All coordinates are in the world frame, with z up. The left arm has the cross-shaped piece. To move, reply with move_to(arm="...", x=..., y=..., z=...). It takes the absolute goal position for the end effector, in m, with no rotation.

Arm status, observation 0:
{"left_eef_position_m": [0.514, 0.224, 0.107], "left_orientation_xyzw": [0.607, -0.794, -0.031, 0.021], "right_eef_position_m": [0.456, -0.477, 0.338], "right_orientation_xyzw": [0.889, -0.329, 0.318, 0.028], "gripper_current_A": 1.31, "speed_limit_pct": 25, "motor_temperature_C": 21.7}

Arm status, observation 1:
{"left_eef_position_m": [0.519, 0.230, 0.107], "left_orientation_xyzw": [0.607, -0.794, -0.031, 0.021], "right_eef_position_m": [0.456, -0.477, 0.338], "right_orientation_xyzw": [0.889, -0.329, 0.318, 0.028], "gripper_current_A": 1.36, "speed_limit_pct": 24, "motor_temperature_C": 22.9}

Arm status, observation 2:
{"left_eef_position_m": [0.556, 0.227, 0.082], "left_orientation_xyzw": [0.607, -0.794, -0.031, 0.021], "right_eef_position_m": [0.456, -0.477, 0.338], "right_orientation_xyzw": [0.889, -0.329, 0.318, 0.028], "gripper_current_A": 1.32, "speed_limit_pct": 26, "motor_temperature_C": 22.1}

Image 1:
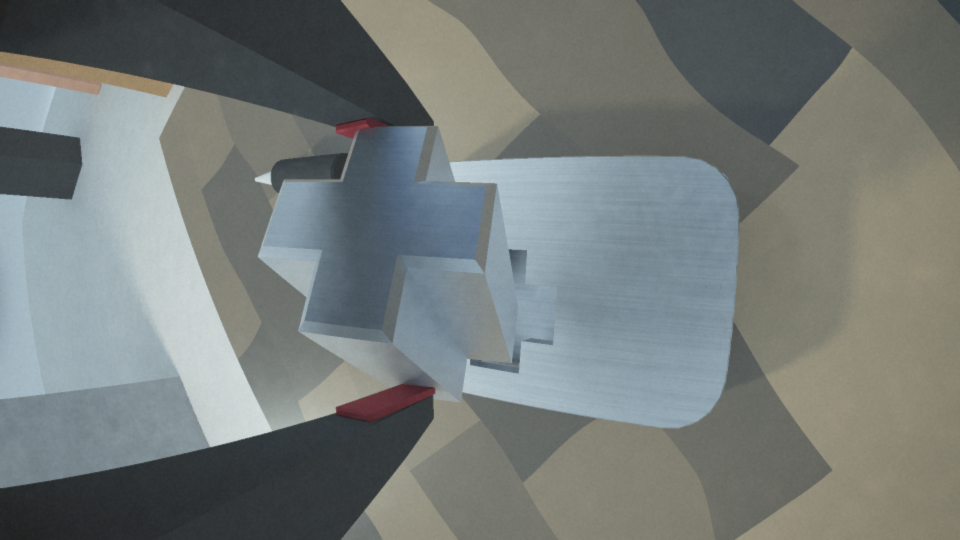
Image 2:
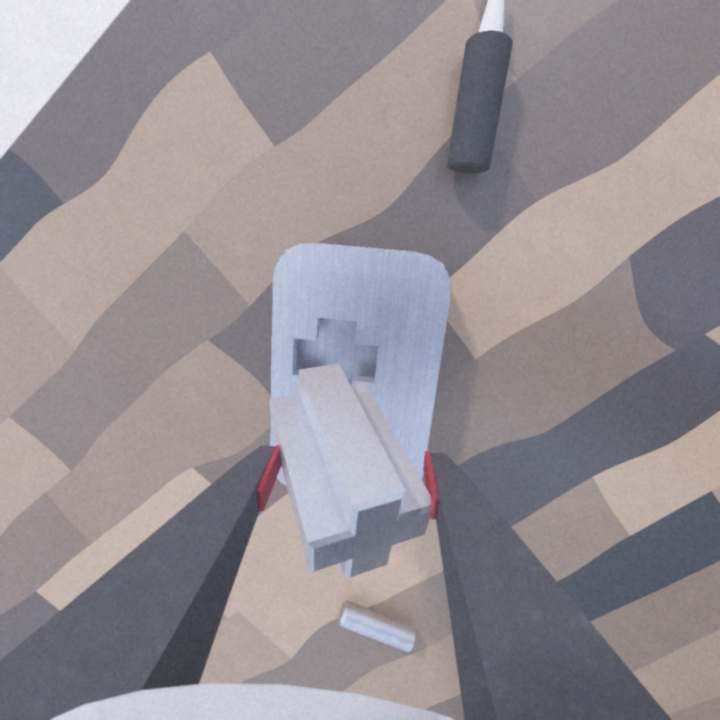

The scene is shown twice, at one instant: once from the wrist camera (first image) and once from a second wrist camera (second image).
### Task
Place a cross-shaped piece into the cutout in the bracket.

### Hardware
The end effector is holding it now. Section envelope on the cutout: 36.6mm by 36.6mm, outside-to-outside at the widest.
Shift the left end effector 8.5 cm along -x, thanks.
move_to(arm="left", x=0.471, y=0.227, z=0.082)
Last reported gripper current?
1.32 A
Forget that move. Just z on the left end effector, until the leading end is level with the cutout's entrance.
move_to(arm="left", x=0.556, y=0.227, z=0.046)
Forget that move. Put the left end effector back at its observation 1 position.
move_to(arm="left", x=0.519, y=0.230, z=0.107)
